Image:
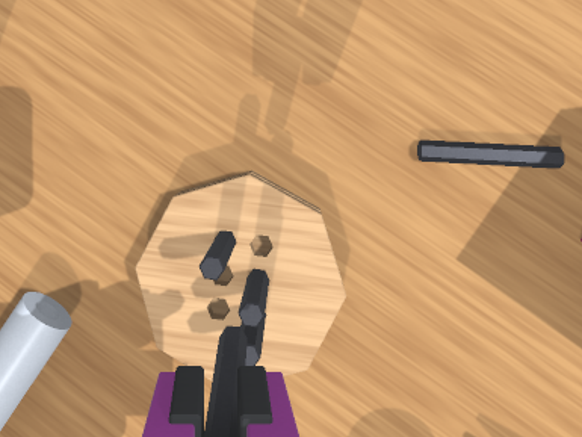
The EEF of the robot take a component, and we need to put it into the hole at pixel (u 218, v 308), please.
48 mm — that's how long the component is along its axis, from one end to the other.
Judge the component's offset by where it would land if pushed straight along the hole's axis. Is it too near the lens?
Yes

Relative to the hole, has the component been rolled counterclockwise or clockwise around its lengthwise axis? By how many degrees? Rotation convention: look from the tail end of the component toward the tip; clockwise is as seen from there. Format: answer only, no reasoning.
5° counterclockwise

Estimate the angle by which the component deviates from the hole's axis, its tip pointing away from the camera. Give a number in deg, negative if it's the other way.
-10

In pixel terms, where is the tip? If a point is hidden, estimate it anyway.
[233, 337]

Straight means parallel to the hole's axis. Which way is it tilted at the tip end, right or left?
left

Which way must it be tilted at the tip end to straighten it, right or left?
right

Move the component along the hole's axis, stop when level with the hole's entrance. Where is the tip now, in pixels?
[245, 288]

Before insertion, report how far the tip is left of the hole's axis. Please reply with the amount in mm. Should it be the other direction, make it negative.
-6.7

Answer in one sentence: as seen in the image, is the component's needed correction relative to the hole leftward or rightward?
Its needed correction is leftward.

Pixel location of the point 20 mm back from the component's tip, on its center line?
[228, 381]

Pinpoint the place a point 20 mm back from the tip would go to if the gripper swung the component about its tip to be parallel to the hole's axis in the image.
[226, 365]
